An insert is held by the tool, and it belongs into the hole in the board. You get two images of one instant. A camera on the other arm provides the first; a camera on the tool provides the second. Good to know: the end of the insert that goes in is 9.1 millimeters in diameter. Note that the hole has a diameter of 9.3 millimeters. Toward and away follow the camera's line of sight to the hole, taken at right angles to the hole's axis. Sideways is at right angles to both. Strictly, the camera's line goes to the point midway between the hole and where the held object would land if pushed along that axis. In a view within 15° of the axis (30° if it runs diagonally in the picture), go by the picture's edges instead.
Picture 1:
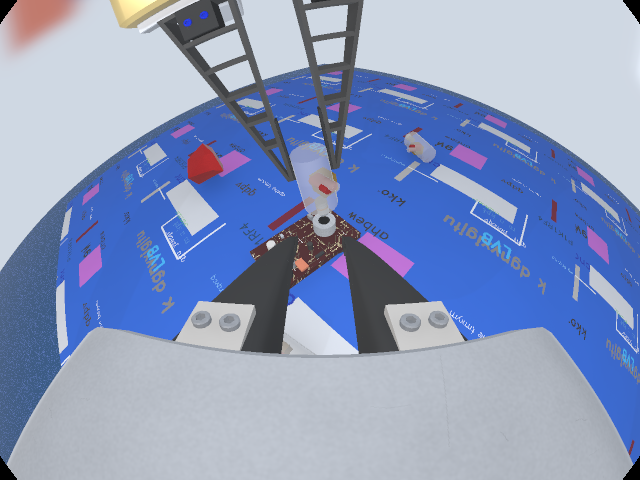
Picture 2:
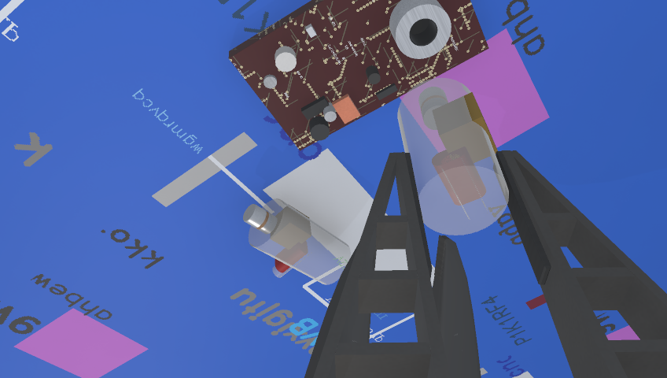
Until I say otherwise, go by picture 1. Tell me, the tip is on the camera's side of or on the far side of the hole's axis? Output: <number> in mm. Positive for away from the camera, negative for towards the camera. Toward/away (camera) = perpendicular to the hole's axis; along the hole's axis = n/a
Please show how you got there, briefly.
Picture 1: tip at (323, 212), hole at (324, 220)
Picture 2: tip at (432, 98), hole at (423, 32)
Let g be the gap along the axis, d the offset away from picture 1's camera, and s the offset to the right in picture 1
s ≈ 0.2 mm
In picture 1 it looks 6.1 mm out along the axis: 0.69 g + 0.73 d = 6.1
In picture 2 it looks 19.5 mm out along the axis: 0.47 g - 0.65 d + 0.59 s = 19.5
Solving: g = 22.9 mm, d = -13.3 mm
Answer: -13.3

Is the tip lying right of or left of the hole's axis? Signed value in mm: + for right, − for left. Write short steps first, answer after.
Tip at (323, 212), hole at (324, 220)
Gap along the axis ≈ 22.8 mm
Pushed straight in, it lands at (325, 231)
Its miss has a component of 0.3 px right
Scale that way ≈ 1.18 px/mm
Offset = 0.3 / 1.18 = 0.3 mm
Answer: 0.3

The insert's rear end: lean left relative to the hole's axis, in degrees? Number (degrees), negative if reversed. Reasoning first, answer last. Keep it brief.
Tip at (323, 212)
50 mm back along its center line: (309, 157)
If it were straight, that would be at (318, 155)
The difference has a component of 9.8 px left
At about 1.61 px/mm, that's 9.8 / 1.61 = 6.1 mm
Its rear end leans asin(6.1 / 50) = 7° that way, so its tip points right
Answer: 7

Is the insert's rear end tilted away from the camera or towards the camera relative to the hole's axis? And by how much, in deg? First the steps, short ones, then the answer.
Tip at (323, 212)
50 mm back along its center line: (309, 157)
If it were straight, that would be at (318, 155)
The difference has a component of 0.1 px towards the camera
At about 0.82 px/mm, that's 0.1 / 0.82 = 0.1 mm
Its rear end leans asin(0.1 / 50) = 0° that way
Answer: 0 degrees

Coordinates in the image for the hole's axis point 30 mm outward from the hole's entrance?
(321, 193)

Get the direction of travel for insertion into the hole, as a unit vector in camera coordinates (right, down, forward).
[0.07, 0.62, 0.78]

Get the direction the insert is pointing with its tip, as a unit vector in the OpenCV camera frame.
[0.19, 0.61, 0.77]

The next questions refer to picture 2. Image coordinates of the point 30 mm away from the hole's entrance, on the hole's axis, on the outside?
(447, 72)

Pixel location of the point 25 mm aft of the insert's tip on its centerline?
(444, 139)

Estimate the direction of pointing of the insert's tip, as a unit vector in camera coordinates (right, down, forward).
[0.00, -0.63, 0.78]

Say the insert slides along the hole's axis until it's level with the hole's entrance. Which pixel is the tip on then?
(415, 67)

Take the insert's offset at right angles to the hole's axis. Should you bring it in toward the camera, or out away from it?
In toward the camera
